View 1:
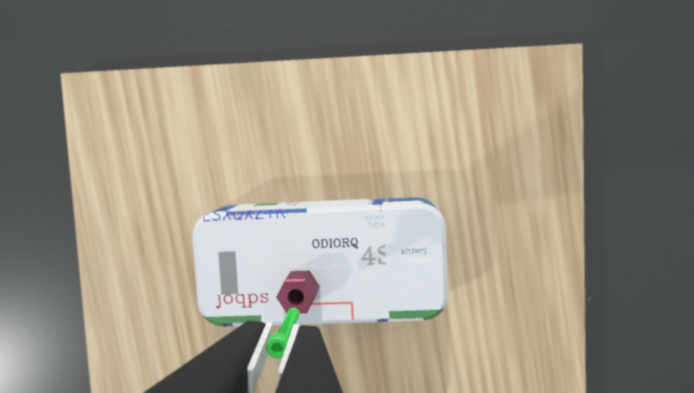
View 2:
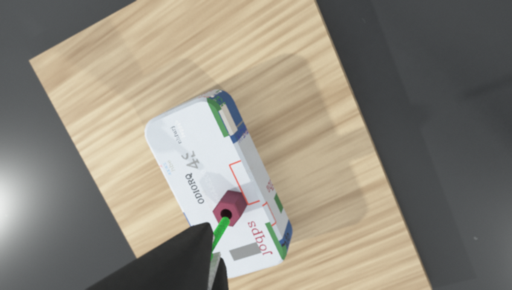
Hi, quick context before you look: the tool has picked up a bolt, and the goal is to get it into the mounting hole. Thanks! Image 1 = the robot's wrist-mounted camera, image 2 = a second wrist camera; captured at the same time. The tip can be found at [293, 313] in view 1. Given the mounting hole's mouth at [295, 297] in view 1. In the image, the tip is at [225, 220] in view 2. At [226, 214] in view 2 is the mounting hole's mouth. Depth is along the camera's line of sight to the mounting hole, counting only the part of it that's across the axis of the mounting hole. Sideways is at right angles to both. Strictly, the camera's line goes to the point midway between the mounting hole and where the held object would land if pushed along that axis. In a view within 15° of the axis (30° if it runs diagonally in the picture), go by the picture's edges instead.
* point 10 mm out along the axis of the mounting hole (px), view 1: [289, 308]
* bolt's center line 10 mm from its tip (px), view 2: [216, 235]
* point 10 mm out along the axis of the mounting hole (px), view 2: [217, 228]
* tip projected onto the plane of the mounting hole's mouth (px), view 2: [231, 211]
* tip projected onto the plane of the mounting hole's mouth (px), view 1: [297, 305]
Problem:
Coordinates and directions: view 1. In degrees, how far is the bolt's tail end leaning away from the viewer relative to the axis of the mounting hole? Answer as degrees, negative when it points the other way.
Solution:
0
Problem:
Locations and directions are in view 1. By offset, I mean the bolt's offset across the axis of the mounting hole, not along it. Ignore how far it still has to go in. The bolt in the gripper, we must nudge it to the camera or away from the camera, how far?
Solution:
To the camera, 2 mm.
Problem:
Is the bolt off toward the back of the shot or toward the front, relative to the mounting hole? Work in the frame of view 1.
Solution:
Toward the back
